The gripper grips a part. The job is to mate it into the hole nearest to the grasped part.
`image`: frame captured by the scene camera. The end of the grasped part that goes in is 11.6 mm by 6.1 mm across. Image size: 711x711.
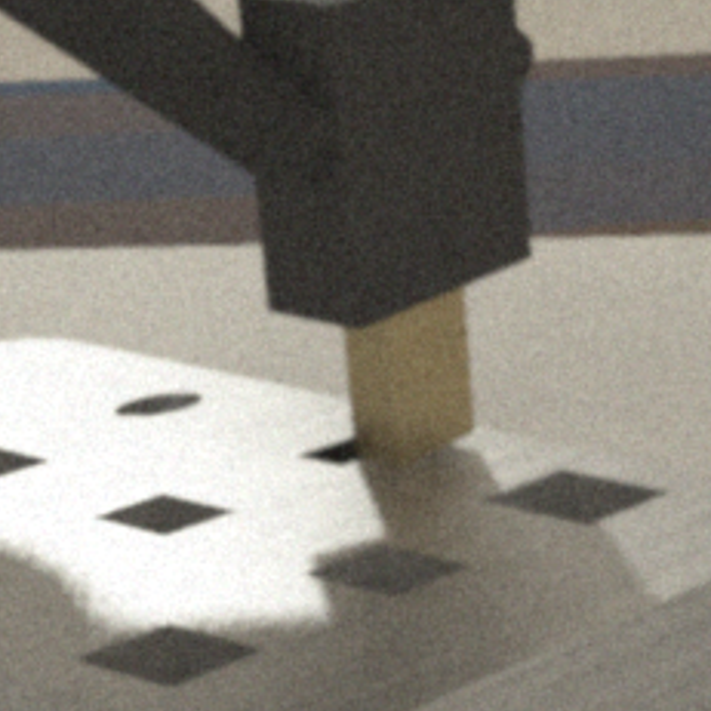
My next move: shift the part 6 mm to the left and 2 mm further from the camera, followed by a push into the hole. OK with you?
No. Swing the part's rear end 3° to the right and 4° further from the camera, pivoting on its bottom. Then make that move, and guide it straight in.
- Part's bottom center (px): (415, 445)
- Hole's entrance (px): (356, 448)
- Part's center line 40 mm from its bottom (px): (384, 60)
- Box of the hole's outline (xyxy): [294, 430, 417, 466]
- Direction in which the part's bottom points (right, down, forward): [0.06, 0.92, 0.40]
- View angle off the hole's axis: 74°

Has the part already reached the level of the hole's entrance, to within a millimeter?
Yes
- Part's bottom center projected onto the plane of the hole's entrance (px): (415, 451)
